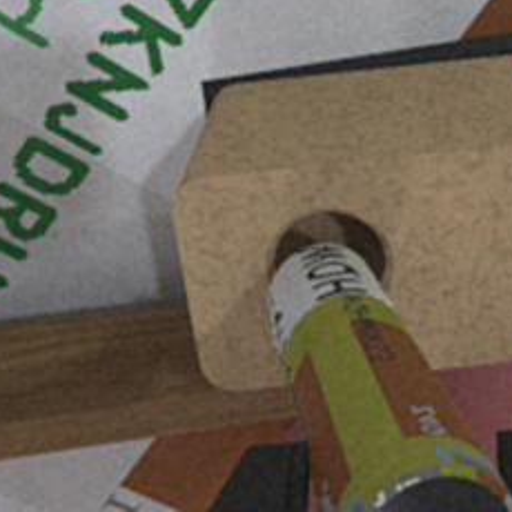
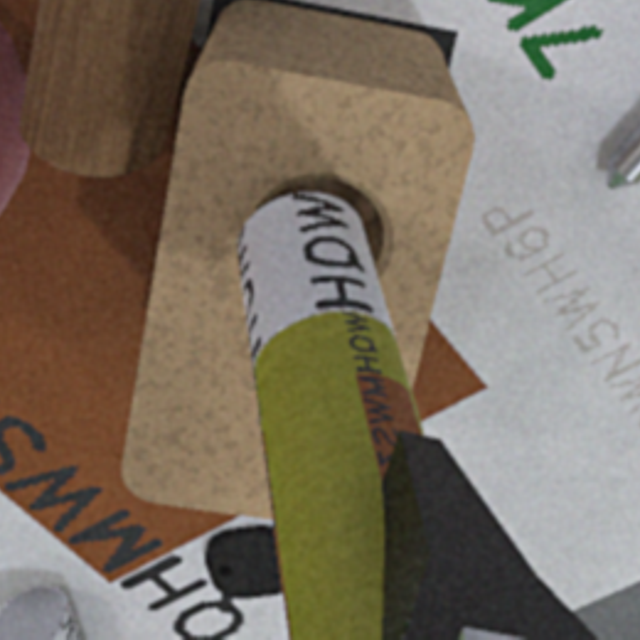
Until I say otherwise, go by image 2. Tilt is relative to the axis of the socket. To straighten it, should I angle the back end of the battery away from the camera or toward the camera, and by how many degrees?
Toward the camera, 16 degrees
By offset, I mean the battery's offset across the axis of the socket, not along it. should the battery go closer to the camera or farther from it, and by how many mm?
farther from the camera, 2.1 mm
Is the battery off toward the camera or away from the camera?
toward the camera
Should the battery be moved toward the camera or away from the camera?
away from the camera
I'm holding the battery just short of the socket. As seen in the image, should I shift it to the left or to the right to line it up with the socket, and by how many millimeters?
To the right, 2.9 mm
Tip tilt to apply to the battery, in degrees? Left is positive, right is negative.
-11°
